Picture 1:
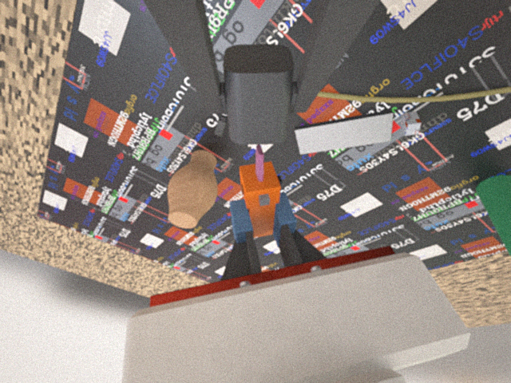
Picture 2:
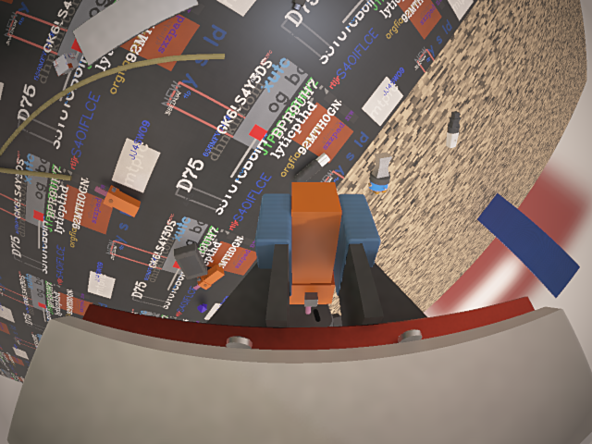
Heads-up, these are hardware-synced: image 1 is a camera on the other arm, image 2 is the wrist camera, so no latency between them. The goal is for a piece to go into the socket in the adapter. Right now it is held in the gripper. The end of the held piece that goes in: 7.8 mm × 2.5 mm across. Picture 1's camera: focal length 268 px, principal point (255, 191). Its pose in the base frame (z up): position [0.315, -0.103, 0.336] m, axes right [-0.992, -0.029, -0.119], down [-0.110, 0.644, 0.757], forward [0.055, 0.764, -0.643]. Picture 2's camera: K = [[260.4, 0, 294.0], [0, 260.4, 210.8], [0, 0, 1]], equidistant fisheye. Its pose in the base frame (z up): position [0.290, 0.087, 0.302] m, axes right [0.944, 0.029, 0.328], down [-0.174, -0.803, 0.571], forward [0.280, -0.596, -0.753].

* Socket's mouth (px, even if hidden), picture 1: (248, 132)
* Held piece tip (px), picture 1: (259, 149)
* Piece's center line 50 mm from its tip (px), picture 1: (258, 212)
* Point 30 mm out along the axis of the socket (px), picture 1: (249, 178)
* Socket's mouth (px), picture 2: (316, 315)
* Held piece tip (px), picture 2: (307, 307)
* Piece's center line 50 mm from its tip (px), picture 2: (313, 229)
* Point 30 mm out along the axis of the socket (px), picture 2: (321, 280)
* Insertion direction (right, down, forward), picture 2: [0.00, 0.80, 0.60]
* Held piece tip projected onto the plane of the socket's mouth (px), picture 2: (306, 317)
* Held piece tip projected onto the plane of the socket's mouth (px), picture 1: (260, 132)

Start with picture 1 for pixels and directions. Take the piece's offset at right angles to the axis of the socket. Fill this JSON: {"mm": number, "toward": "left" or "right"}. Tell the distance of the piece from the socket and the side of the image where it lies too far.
{"mm": 5.2, "toward": "right"}

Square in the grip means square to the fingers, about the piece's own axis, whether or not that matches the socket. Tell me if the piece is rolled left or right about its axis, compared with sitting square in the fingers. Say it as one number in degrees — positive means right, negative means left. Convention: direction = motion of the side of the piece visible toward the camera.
0

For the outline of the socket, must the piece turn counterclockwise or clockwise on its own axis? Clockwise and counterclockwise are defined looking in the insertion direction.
Counterclockwise

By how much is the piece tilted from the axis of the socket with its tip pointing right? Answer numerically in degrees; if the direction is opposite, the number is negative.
0

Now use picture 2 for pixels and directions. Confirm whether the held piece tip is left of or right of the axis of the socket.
Left
